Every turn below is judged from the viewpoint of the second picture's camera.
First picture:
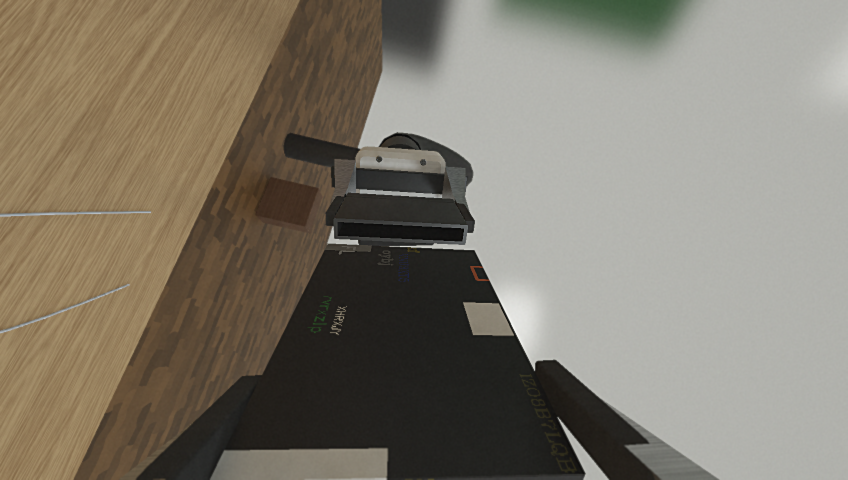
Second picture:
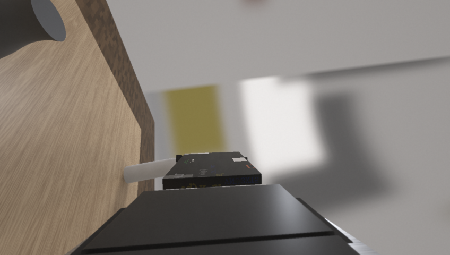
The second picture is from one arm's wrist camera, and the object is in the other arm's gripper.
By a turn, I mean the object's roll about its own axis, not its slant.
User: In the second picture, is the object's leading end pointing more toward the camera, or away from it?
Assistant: toward

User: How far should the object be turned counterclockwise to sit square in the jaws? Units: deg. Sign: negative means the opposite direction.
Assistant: -4

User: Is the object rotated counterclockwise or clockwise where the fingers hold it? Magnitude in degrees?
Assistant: counterclockwise, 4 degrees
